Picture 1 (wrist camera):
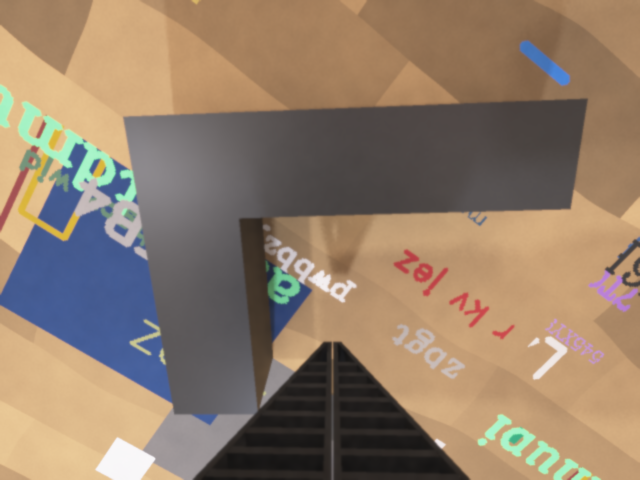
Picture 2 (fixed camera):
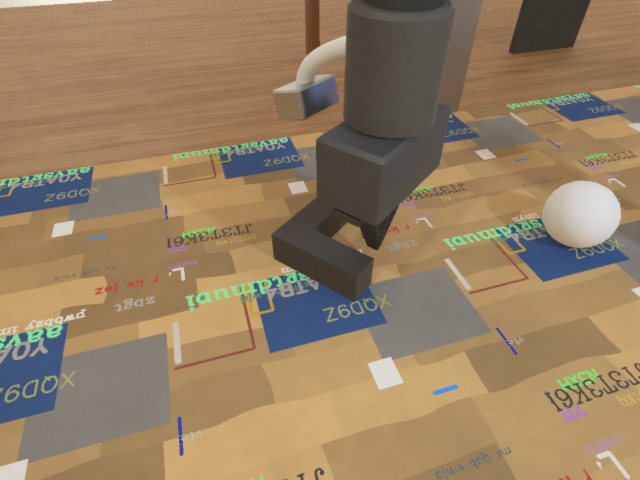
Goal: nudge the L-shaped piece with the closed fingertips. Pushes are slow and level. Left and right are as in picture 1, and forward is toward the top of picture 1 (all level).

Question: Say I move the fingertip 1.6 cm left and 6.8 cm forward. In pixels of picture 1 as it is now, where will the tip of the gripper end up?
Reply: (279, 145)

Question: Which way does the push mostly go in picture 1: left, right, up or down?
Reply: up

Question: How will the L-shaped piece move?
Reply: It slides along with almost no turn.
